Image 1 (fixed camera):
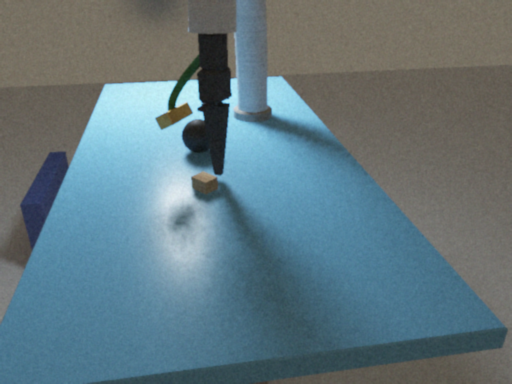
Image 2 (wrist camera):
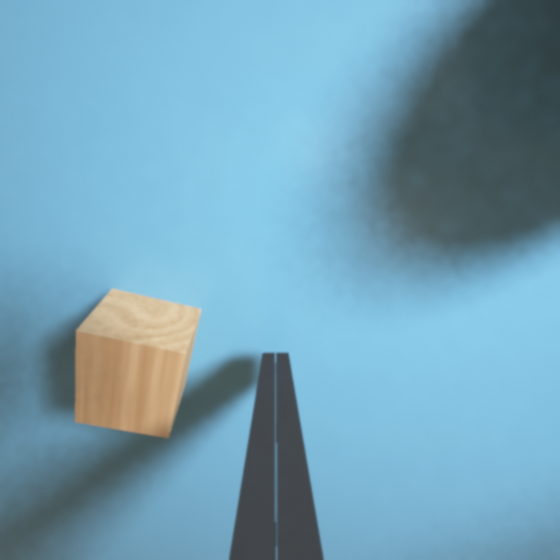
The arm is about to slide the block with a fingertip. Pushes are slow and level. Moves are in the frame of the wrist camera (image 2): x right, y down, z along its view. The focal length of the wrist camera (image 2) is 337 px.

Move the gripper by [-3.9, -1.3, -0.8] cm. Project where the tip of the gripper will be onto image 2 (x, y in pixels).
[142, 327]

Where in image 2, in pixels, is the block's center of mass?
[140, 363]

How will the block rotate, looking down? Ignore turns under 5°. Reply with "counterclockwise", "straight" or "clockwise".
counterclockwise
